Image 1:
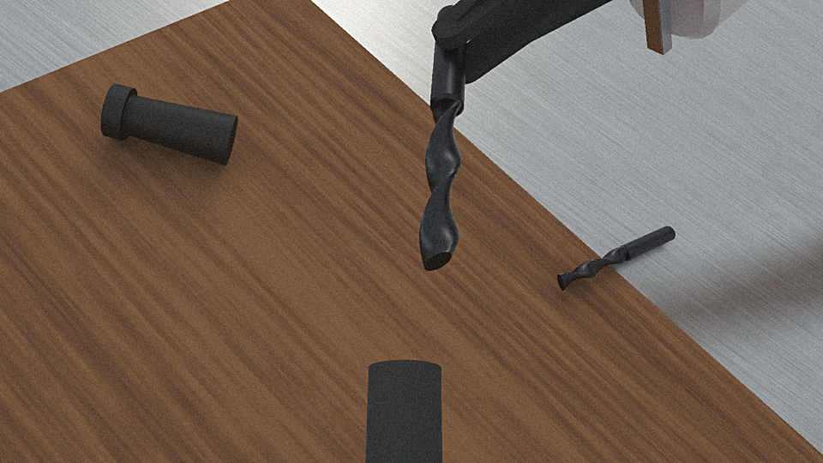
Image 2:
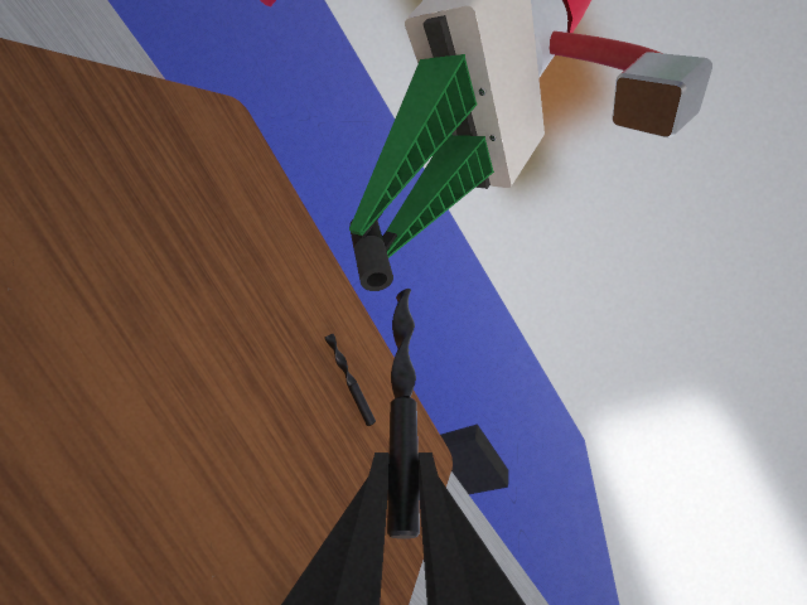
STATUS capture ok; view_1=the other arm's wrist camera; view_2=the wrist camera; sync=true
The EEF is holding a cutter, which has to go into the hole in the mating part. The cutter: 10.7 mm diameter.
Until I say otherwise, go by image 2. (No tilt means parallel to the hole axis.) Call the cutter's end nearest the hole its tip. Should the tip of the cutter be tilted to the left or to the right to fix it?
The tip should be tilted to the left.

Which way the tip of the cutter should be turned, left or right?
It should be turned to the left.

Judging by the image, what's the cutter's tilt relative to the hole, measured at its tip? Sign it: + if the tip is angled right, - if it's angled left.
12°

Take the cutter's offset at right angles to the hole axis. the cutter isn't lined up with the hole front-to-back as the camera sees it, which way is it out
forward, toward the camera

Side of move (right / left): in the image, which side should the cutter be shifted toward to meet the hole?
Left
